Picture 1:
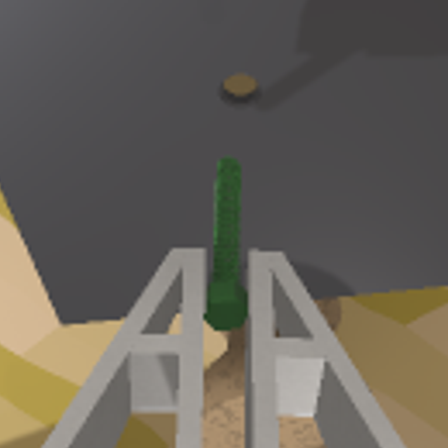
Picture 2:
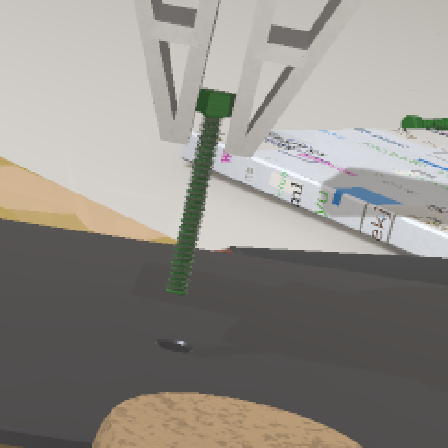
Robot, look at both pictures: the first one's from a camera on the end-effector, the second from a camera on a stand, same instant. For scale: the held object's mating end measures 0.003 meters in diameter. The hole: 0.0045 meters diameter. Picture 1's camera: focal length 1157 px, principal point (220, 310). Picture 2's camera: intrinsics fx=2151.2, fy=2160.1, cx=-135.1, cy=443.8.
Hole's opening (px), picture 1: (240, 91)
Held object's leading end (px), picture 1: (228, 165)
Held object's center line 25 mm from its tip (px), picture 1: (225, 306)
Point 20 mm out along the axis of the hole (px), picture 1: (240, 207)
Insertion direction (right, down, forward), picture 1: [0.01, -0.77, 0.64]
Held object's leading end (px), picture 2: (176, 292)
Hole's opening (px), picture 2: (174, 345)
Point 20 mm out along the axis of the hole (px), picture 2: (205, 201)
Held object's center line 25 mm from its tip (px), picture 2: (215, 102)
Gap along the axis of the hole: 8 mm
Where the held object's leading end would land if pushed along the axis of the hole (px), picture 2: (163, 353)
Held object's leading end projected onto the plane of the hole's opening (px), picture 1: (229, 119)

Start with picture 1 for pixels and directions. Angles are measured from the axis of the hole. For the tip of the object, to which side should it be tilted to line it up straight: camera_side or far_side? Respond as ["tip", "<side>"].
["tip", "camera_side"]

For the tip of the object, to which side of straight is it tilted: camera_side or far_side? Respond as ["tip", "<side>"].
["tip", "far_side"]

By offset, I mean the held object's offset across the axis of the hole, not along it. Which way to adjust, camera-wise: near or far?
Near.

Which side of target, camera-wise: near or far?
Far.

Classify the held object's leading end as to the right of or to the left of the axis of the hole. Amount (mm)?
Left, 1 mm

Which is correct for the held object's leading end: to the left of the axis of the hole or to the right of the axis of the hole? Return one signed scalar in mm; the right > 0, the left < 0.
-1

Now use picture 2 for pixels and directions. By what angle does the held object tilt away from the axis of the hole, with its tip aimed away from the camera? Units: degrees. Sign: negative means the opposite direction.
-6.9

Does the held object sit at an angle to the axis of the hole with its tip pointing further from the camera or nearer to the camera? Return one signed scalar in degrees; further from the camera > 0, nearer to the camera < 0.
-6.9
